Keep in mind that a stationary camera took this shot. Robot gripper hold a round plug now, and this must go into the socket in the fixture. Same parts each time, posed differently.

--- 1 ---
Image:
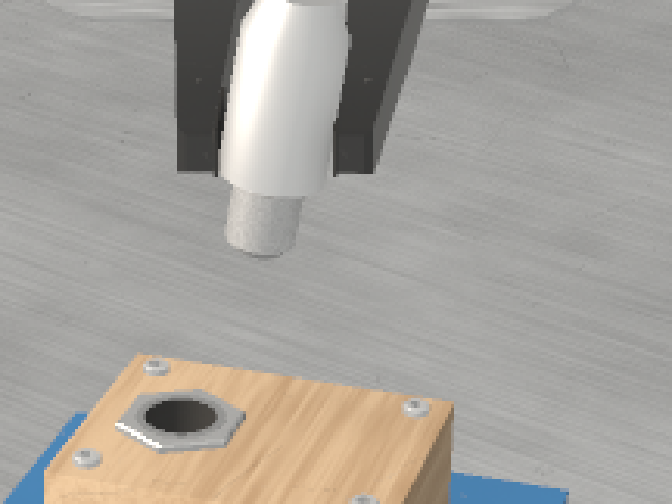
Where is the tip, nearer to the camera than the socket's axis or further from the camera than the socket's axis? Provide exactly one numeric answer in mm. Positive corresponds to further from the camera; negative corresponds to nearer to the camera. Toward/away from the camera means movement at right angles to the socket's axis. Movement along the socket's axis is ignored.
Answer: +6
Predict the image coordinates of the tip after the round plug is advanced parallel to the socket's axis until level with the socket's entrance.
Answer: [253, 400]
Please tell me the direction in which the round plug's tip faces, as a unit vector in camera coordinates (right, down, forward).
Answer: [-0.17, 0.94, 0.30]

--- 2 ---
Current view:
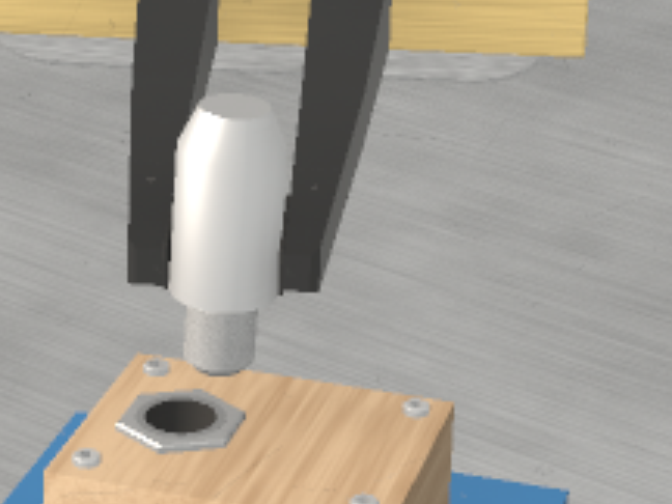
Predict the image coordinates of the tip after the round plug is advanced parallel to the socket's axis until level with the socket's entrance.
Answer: [217, 417]
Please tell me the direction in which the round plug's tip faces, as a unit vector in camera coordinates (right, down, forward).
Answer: [-0.07, 0.96, 0.27]

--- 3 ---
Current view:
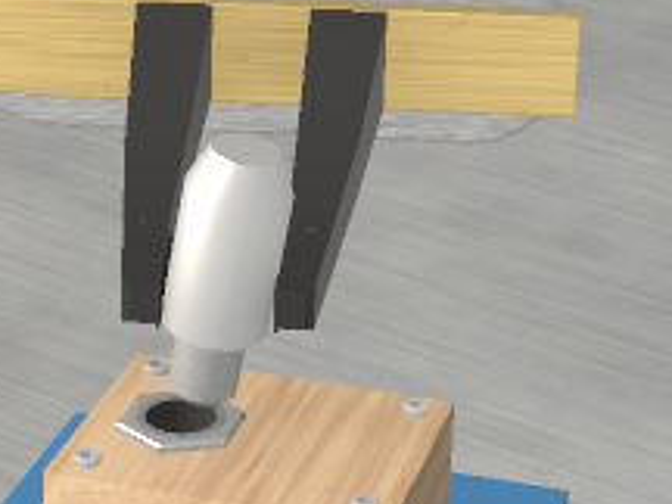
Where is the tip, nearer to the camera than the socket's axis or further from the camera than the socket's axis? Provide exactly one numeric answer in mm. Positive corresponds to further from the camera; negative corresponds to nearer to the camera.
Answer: +4
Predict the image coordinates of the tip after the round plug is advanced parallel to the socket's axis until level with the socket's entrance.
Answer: [200, 406]
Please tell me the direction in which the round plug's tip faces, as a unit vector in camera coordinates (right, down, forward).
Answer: [-0.18, 0.93, 0.33]
